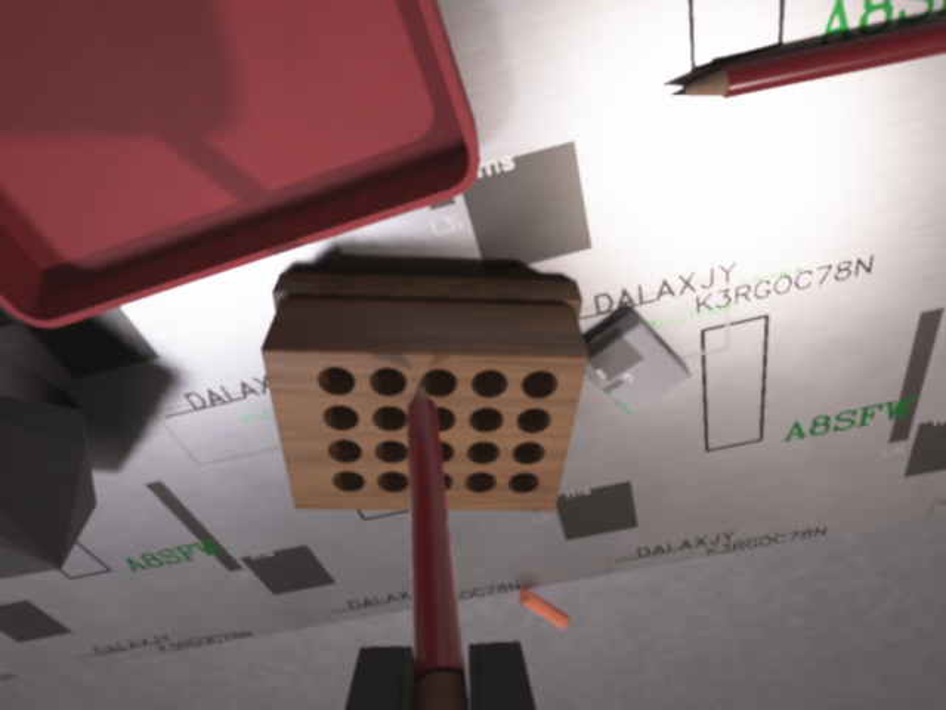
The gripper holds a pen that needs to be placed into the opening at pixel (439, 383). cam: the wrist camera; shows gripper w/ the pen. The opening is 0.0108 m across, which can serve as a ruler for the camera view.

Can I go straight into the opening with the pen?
Not yet. Swing the pen's rear end 4 degrees left and 11 degrees farther from the camera, pivoting on its leading end. Move the pen 5 mm right and 4 mm farther from the camera. Then push it straight in.
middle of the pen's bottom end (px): (420, 383)
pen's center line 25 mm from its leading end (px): (423, 435)
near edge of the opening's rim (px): (439, 368)
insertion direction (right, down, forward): [-0.04, -0.63, 0.77]
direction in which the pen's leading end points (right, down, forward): [-0.12, -0.47, 0.87]
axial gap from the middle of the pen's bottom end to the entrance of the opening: 5 mm
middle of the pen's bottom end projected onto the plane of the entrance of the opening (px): (420, 371)
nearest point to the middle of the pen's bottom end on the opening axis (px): (438, 395)
